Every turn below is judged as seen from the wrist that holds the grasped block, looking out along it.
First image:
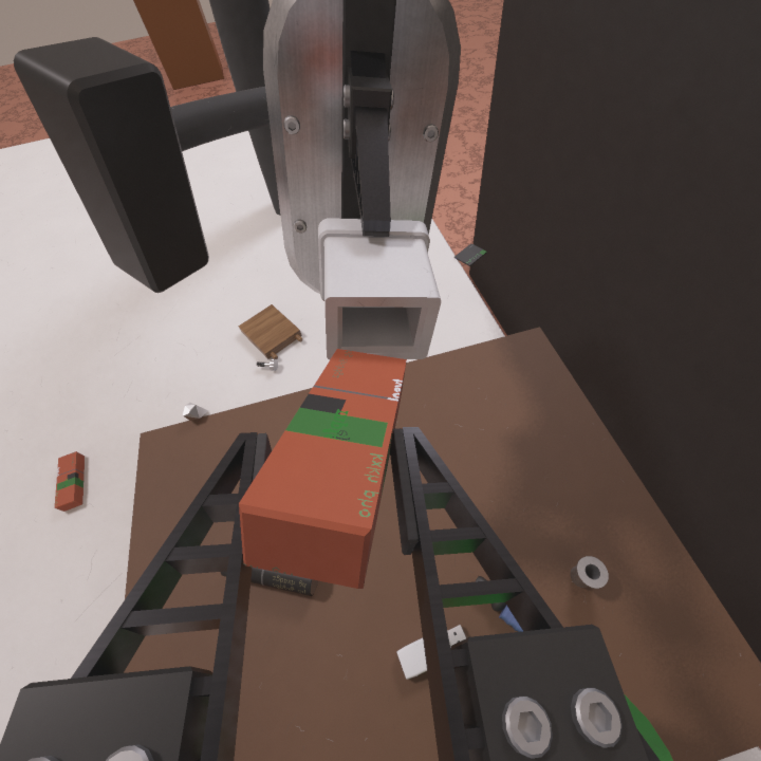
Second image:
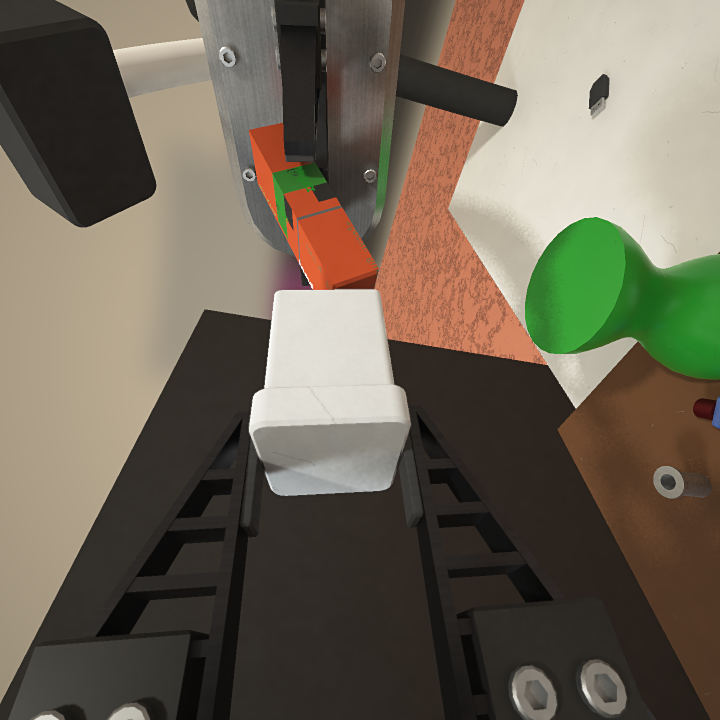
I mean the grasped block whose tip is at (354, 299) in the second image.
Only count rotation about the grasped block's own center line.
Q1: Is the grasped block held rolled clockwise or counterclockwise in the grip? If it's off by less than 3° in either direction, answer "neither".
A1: clockwise
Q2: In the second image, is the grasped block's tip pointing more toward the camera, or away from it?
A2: toward
